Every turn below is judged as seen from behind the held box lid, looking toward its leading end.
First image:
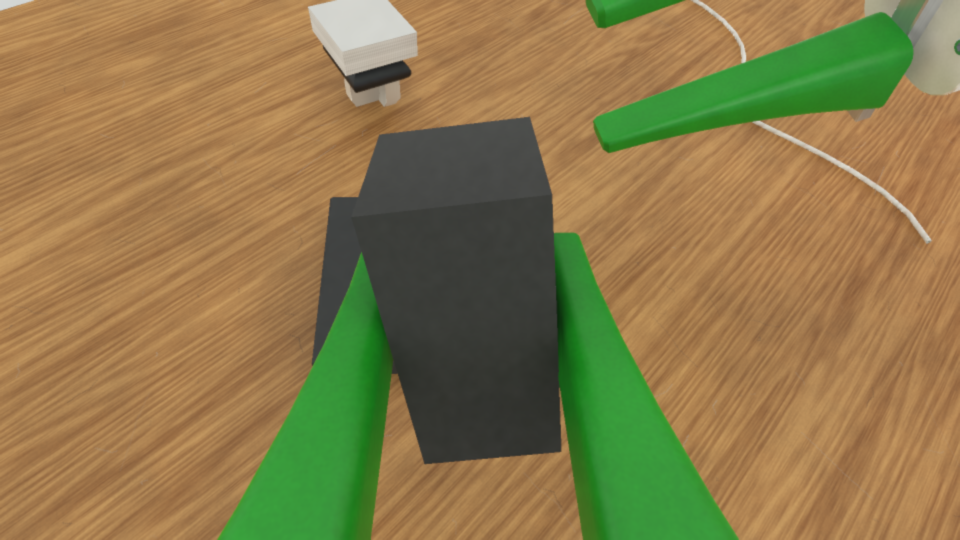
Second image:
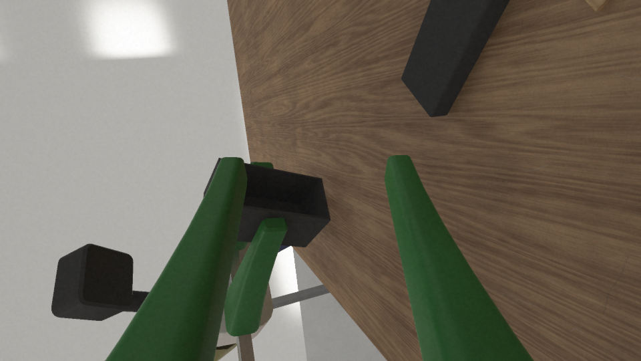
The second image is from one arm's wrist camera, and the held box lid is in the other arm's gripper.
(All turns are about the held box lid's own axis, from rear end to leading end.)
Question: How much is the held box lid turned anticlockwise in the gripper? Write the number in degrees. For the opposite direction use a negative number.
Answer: 6
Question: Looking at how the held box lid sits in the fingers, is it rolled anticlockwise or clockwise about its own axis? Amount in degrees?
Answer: anticlockwise, 6 degrees
